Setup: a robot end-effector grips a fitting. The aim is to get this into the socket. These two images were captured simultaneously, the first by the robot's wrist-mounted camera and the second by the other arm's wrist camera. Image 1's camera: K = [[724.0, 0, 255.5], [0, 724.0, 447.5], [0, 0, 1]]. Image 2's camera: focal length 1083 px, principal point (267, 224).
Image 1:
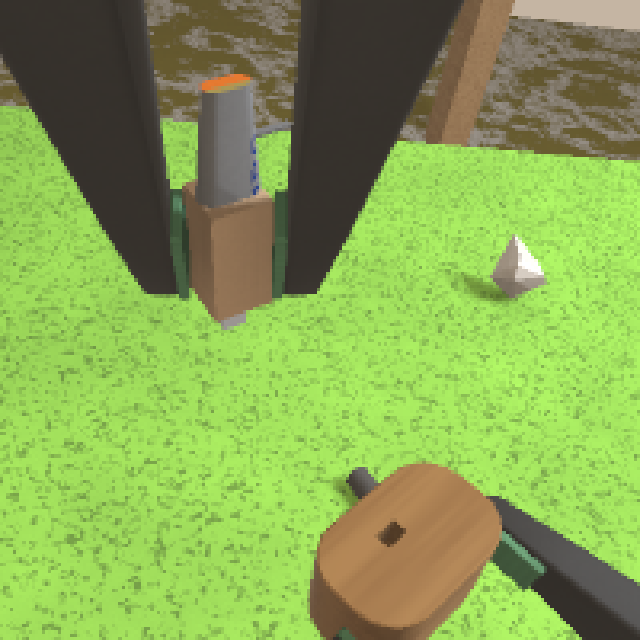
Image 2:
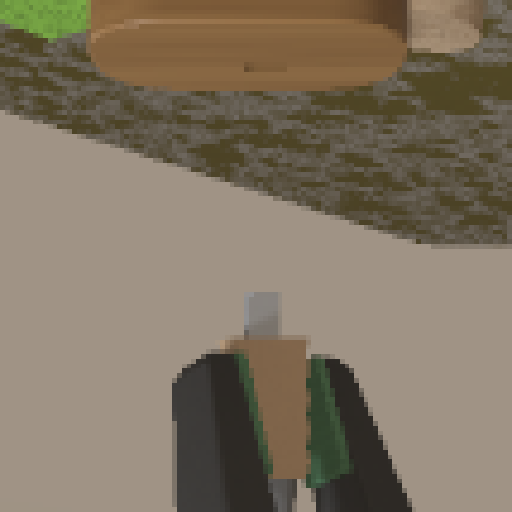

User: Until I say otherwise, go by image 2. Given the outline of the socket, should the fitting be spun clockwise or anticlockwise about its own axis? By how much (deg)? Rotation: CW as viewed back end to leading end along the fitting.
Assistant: Unclear from this view: probably between 11° anticlockwise and 40° anticlockwise. A closer look or another angle would help.
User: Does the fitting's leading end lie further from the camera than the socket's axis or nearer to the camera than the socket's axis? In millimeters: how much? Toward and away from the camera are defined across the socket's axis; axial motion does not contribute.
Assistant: Further, 34 mm
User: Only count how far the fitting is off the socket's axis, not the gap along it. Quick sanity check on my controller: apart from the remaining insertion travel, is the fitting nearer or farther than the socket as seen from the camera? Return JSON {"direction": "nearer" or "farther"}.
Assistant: {"direction": "farther"}
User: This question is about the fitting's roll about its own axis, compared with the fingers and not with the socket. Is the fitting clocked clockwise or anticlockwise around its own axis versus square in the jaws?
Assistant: Anticlockwise
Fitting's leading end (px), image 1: (231, 321)
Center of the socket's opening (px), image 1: (391, 533)
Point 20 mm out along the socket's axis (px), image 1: (418, 450)
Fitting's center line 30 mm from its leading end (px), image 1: (226, 121)
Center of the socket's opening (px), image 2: (265, 68)
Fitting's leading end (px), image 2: (262, 293)
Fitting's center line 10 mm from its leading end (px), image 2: (262, 378)
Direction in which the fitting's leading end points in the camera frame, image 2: [0.00, -0.98, 0.18]
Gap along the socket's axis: 16 mm
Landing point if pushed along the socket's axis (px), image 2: (262, 158)
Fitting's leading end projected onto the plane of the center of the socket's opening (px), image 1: (233, 396)
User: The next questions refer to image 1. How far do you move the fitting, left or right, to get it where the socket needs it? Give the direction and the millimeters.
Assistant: 26 mm right
